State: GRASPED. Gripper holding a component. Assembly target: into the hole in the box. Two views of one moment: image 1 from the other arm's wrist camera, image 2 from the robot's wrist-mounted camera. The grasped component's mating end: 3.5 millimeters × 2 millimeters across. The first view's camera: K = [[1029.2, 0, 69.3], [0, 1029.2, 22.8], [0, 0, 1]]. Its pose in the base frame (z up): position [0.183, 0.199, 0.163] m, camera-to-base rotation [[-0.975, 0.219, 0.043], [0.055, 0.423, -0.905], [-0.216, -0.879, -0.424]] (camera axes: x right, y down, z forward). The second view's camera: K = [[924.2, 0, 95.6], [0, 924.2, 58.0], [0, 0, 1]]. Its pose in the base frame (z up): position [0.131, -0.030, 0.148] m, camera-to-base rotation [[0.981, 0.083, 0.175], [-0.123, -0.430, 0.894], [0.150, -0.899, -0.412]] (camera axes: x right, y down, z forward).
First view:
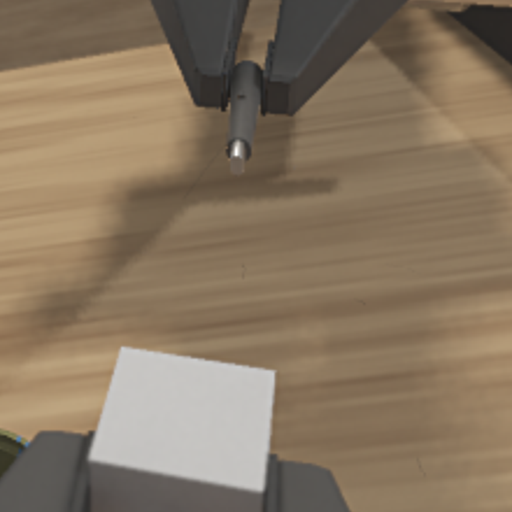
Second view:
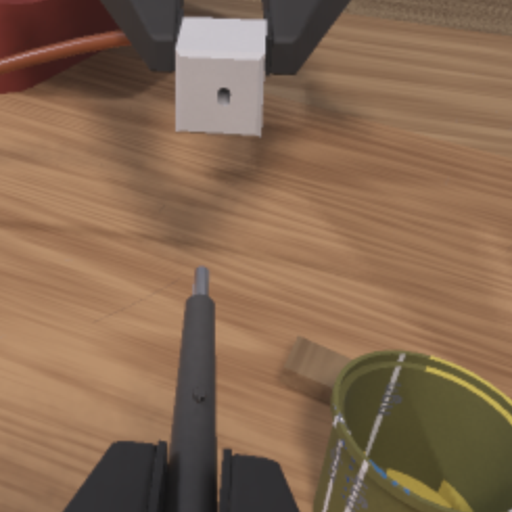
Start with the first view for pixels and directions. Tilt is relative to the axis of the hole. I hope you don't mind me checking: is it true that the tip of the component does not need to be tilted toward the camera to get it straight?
Yes
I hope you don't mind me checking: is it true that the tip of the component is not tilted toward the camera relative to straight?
No
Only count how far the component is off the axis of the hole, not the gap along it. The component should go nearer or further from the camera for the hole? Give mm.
Nearer, 1 mm.
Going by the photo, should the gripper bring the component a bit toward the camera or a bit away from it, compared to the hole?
A bit toward the camera, 1 mm.
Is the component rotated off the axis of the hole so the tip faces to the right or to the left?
Right
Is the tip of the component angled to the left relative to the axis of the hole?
No
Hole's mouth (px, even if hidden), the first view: (187, 411)
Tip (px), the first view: (236, 165)
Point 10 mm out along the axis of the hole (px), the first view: (200, 347)
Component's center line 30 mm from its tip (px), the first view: (245, 94)
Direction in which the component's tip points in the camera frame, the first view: [-0.21, 0.30, -0.93]
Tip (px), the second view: (201, 275)
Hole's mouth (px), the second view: (223, 96)
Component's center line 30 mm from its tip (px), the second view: (191, 481)
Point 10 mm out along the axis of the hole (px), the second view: (220, 123)
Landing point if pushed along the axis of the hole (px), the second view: (223, 101)
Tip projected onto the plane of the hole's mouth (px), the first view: (187, 418)
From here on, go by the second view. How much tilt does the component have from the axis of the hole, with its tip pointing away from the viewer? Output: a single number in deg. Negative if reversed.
-8
